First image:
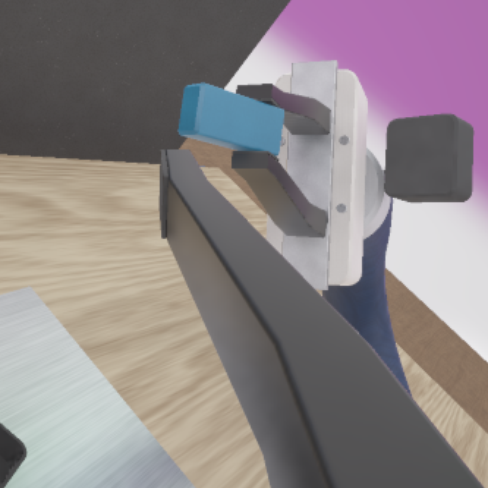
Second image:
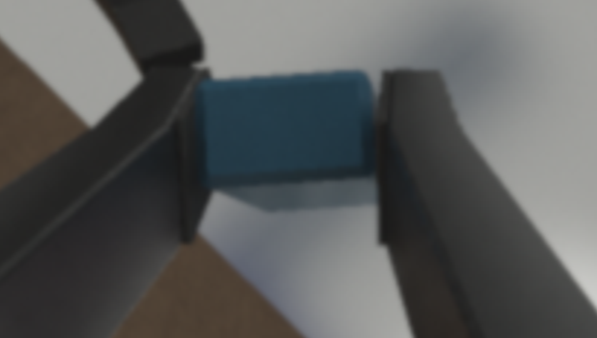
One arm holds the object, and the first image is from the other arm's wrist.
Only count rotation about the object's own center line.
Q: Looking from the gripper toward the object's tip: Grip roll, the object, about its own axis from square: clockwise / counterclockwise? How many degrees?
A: Counterclockwise, 4°
